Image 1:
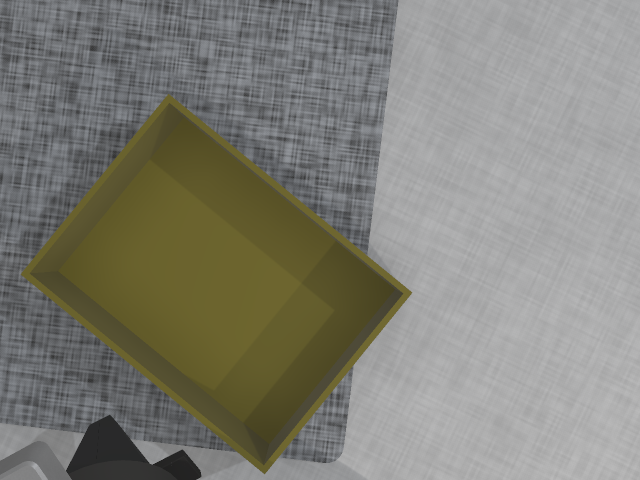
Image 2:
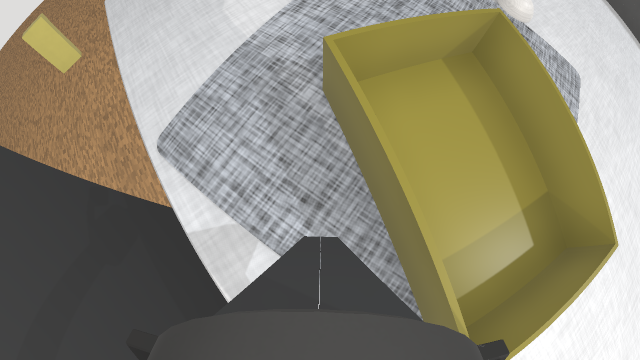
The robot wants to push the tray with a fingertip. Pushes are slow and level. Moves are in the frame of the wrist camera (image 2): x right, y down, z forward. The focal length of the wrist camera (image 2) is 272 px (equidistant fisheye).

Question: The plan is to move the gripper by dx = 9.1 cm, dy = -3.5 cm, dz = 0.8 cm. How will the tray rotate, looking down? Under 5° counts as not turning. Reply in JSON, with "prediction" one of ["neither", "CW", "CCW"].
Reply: {"prediction": "neither"}
